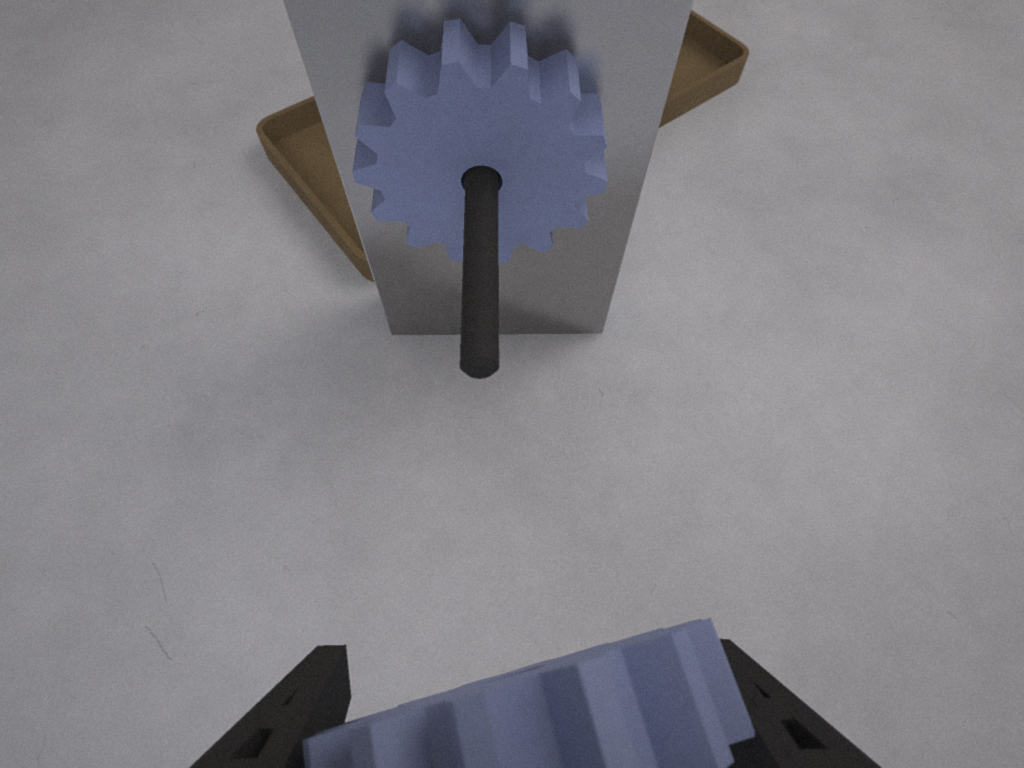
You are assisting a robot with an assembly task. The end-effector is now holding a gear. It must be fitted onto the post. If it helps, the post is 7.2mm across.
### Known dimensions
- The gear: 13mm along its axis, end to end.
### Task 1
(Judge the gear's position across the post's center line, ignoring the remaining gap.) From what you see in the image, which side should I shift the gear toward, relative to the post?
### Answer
The left
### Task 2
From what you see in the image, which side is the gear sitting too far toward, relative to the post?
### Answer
The right
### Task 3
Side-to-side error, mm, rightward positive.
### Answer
5 mm
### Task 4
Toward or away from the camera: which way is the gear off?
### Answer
Toward the camera
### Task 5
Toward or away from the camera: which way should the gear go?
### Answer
Away from the camera
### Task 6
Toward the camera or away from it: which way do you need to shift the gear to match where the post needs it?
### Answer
Away
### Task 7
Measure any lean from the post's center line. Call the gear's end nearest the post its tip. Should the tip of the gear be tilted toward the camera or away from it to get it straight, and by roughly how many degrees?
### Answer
Away from the camera, 2.1°
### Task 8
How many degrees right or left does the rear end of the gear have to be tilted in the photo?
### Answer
14.1° left.
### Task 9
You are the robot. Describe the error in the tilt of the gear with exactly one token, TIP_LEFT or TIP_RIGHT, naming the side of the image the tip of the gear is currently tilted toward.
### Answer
TIP_LEFT
